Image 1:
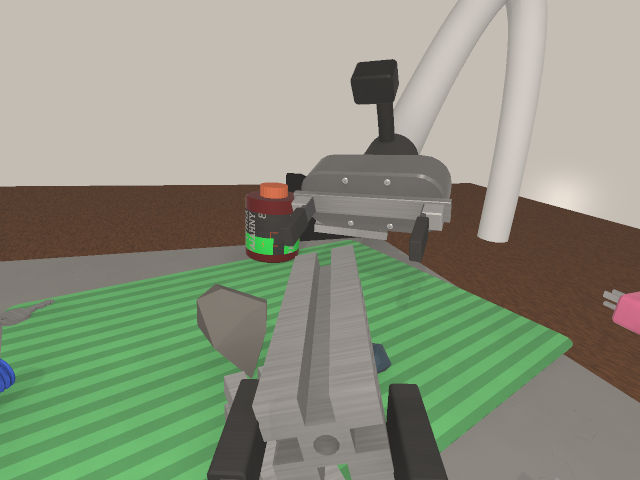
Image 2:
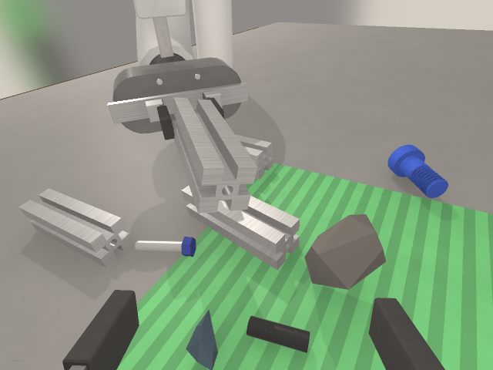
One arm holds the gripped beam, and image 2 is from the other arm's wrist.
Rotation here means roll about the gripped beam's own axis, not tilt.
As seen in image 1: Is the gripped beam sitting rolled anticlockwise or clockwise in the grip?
Anticlockwise
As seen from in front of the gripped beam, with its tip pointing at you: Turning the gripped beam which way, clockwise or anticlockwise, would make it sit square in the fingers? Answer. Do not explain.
Anticlockwise
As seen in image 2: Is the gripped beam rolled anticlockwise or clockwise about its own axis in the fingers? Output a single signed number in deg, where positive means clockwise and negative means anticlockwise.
13
